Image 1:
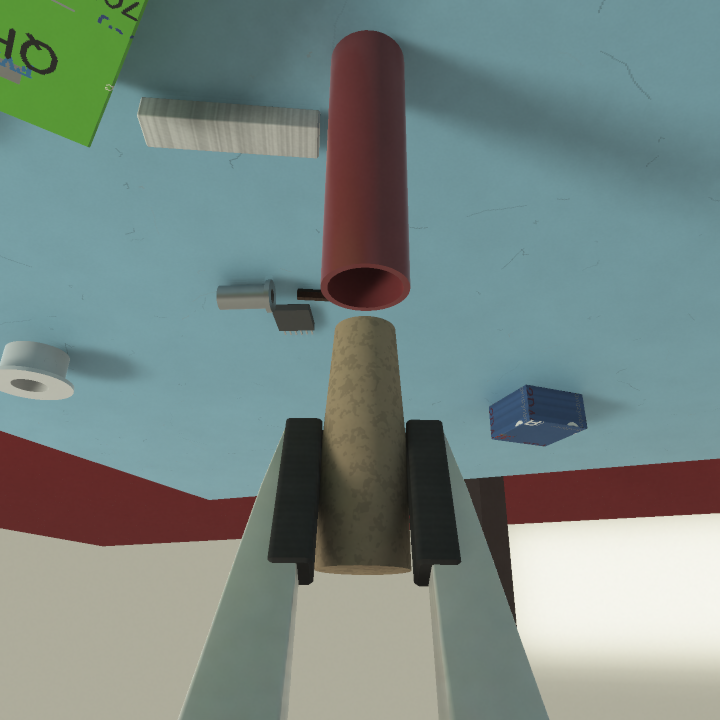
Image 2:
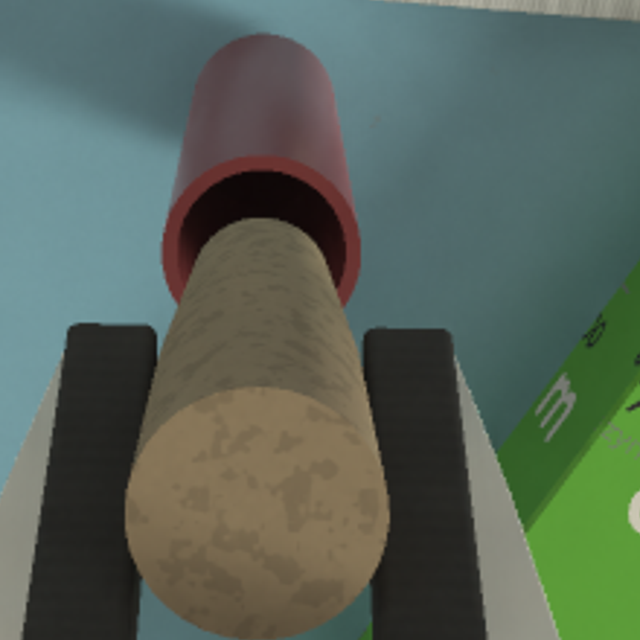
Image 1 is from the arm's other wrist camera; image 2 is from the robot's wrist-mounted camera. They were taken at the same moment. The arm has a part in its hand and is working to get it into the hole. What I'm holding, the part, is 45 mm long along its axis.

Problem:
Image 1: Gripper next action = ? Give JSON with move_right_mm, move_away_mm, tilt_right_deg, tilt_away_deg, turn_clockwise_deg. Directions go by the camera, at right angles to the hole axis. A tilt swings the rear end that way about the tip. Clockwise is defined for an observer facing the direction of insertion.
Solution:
{"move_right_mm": 0.0, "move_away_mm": 0.0, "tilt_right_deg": 0, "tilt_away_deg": 0, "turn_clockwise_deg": 0}
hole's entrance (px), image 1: (365, 288)
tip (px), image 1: (365, 330)
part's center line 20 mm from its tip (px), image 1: (364, 427)
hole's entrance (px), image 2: (261, 253)
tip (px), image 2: (260, 285)
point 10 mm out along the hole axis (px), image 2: (260, 287)
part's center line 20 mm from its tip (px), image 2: (259, 368)
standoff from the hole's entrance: 10 mm
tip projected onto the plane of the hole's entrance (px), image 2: (261, 252)
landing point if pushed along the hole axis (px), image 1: (365, 288)
